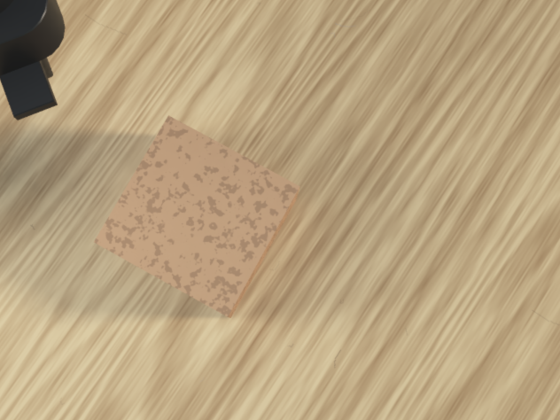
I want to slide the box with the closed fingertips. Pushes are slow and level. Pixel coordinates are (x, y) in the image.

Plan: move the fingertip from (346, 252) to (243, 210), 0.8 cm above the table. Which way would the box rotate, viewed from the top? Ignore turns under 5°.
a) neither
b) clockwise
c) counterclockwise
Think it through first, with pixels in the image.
In the image, it goes mostly left.
The center of mass is at (200, 220).
The push's line passes above the center of mass.
Pushing left, above the center of mass, turns it counterclockwise.
Answer: c
